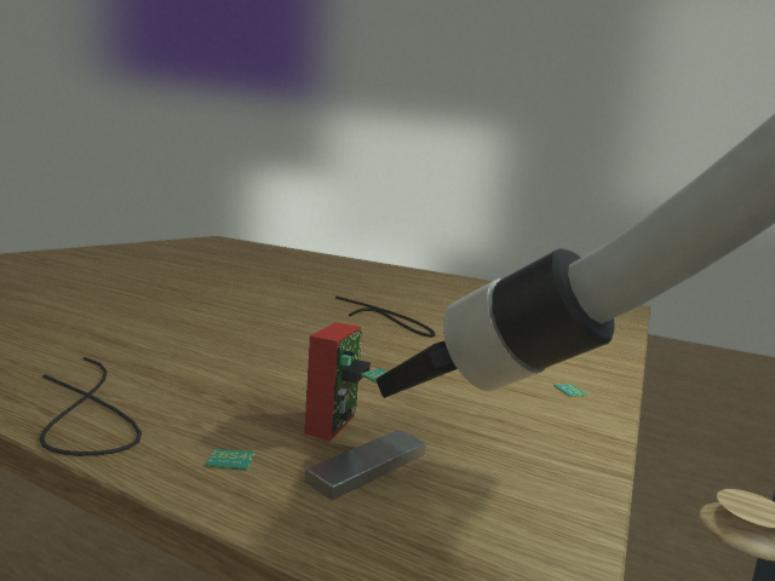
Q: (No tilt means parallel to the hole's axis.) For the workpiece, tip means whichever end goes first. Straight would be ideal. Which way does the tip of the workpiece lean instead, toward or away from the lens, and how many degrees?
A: Away from the lens, 18°
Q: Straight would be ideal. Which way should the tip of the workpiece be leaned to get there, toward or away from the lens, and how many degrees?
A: Toward the lens, 18°
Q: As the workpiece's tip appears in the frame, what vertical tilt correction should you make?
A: Tip tilted down
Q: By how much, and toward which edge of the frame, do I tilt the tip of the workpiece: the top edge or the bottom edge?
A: 11° toward the bottom edge
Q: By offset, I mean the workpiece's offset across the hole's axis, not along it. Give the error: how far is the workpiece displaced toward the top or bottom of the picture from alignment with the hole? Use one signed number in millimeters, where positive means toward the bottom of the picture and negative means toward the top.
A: -2 mm
